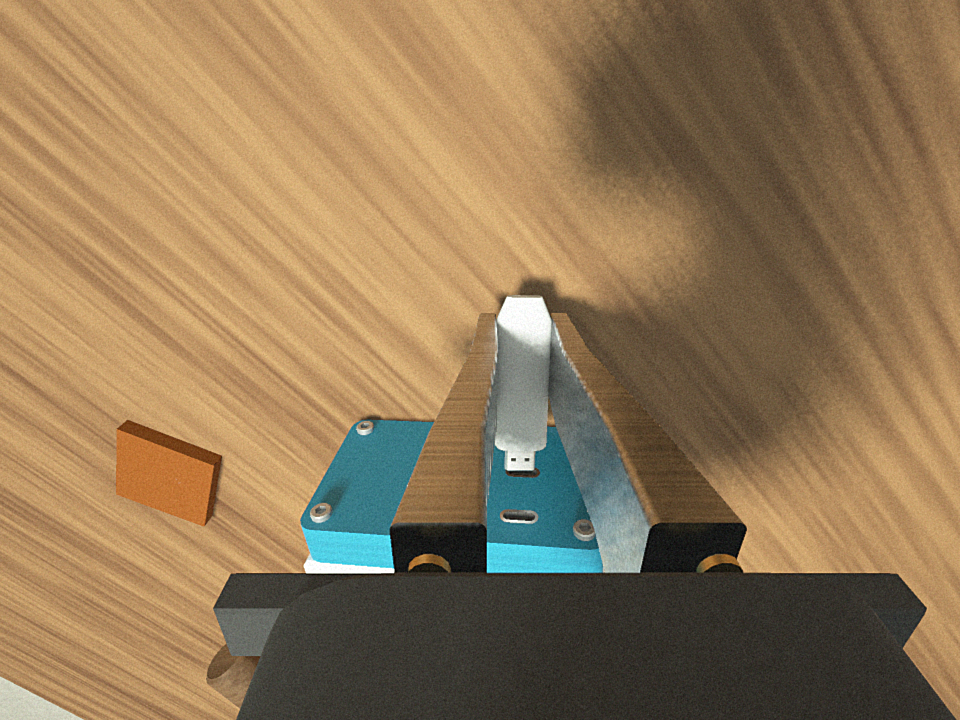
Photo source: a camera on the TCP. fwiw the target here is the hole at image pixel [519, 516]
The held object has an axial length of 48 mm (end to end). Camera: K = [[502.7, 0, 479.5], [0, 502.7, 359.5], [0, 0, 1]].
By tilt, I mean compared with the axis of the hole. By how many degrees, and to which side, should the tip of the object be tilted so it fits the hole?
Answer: 2° to the right

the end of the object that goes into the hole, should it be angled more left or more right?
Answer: right

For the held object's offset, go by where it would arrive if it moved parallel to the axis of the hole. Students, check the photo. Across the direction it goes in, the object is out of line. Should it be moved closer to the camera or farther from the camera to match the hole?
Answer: Closer

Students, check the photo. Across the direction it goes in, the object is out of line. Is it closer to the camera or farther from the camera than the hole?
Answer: Farther

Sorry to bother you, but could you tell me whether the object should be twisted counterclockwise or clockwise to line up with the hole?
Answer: Clockwise

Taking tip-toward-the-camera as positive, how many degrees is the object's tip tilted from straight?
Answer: 14 degrees

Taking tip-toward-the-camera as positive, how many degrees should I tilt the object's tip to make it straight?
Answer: -14 degrees
